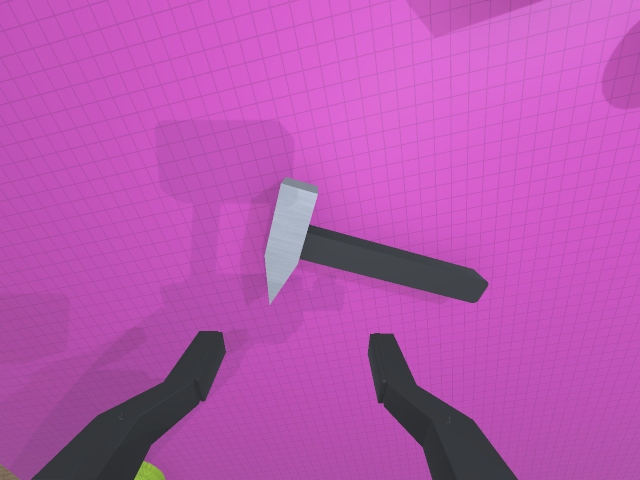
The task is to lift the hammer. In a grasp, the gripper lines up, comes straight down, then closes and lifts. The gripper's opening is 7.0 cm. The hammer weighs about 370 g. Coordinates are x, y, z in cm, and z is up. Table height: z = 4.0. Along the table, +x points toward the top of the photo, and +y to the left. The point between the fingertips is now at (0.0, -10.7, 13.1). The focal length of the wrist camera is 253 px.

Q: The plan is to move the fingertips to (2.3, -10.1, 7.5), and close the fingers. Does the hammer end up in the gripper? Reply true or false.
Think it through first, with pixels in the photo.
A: Open fingertips: (238, 248) and (345, 250)
Their height above the table: 3.5 cm
Way in: clear.
Between the pads: nothing. They close 1.1 cm short of it.
Answer: false

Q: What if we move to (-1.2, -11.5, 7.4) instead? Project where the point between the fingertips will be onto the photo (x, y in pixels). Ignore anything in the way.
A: (314, 293)

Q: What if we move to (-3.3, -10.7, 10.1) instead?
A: (302, 343)

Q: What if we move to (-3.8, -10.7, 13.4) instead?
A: (298, 400)

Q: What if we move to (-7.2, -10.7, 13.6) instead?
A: (300, 441)

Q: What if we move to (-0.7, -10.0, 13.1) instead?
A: (282, 353)

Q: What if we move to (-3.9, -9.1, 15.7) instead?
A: (258, 448)

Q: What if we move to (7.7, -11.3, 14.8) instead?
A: (300, 191)

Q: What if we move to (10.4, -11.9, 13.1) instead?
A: (319, 98)
